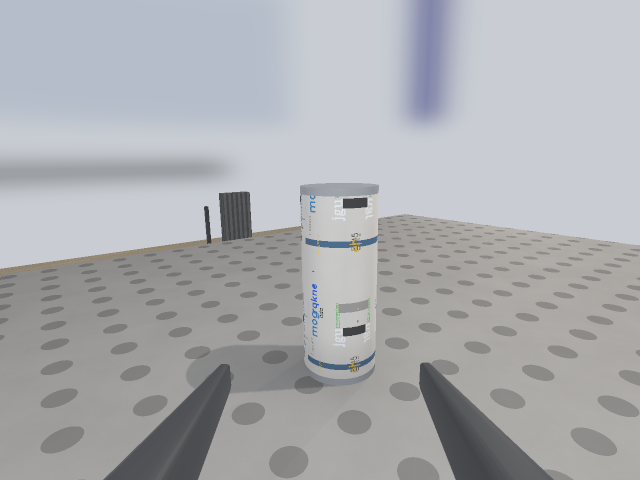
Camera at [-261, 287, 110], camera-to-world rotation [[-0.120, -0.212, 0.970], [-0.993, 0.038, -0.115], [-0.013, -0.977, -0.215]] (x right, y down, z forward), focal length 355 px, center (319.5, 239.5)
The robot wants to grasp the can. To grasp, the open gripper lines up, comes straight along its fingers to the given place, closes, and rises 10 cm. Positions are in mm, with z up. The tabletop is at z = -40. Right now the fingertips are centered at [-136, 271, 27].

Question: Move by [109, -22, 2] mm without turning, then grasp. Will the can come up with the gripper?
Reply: Yes

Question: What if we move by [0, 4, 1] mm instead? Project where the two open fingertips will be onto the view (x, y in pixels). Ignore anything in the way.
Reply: [220, 373] and [410, 371]

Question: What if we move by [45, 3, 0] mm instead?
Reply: [234, 325] and [378, 324]

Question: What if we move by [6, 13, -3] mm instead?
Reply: [199, 376] and [382, 375]

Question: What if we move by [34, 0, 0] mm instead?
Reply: [239, 335] and [392, 333]

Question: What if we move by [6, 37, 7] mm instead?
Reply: [136, 357] and [324, 356]

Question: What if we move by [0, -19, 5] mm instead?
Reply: [278, 360] and [466, 359]

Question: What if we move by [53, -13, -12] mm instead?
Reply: [268, 338] and [404, 336]

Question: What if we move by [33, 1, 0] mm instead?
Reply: [236, 336] and [389, 334]
